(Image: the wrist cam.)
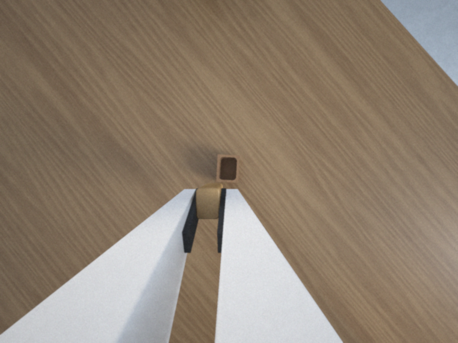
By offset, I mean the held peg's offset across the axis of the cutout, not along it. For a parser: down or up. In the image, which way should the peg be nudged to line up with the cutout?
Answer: up
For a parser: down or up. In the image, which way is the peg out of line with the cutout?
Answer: down
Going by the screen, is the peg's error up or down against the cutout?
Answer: The error is down on the screen.
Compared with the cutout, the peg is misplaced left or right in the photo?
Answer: Left
